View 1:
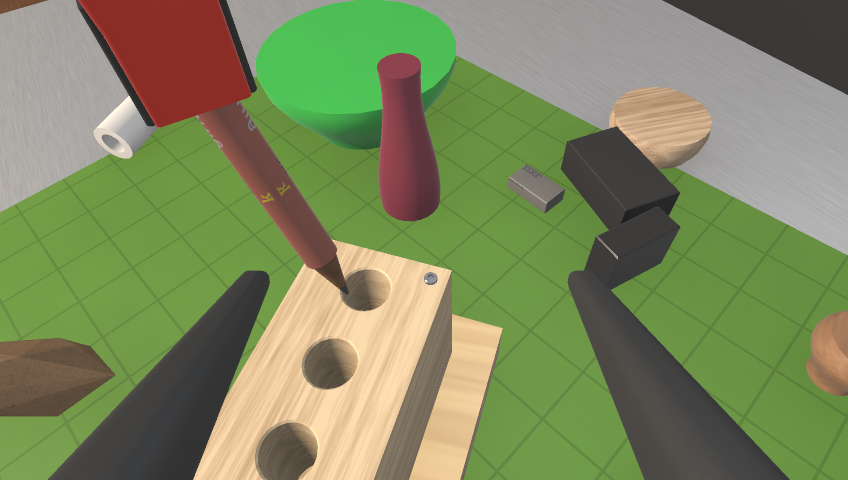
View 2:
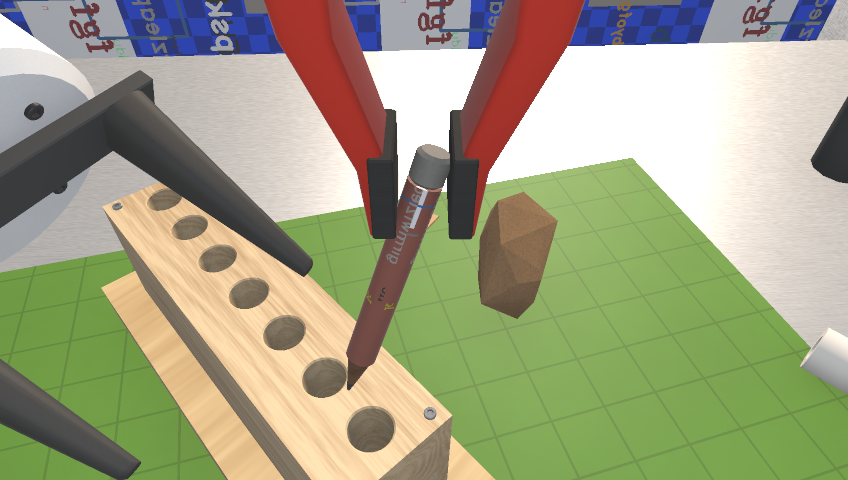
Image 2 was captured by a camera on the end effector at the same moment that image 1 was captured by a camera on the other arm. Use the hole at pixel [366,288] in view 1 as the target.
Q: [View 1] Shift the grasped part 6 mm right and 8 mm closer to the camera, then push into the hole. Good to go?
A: No. That move goes the wrong way. Swing the grasped part's rear end 15 degrees right and 16 degrees closer to the camera, pivoting on its bottom. Shift the grasped part 6 mm right and 8 mm farther from the camera. Then guide it straight in.
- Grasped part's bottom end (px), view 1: x=347, y=293
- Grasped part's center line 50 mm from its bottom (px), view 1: x=252, y=157
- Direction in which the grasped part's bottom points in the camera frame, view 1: [0.36, 0.71, 0.61]
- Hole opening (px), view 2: x=370, y=428
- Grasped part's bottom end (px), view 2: x=348, y=389
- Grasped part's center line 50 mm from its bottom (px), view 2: x=391, y=272
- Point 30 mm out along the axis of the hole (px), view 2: x=364, y=380
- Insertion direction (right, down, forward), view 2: [-0.01, 0.72, 0.70]
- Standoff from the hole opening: 13 mm
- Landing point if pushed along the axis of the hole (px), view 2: x=351, y=408
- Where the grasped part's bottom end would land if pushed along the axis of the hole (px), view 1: x=353, y=314
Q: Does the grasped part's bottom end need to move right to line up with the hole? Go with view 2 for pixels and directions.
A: Yes
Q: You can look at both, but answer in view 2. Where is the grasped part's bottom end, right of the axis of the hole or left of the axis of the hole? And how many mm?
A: Left, 5 mm
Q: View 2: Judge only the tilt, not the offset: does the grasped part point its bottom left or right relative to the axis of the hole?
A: Left
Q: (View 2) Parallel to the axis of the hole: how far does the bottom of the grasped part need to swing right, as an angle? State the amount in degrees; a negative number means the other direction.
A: 20
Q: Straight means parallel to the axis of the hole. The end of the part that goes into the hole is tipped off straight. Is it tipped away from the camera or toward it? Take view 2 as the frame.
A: toward
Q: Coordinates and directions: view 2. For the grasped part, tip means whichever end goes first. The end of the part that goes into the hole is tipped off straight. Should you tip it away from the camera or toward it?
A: away
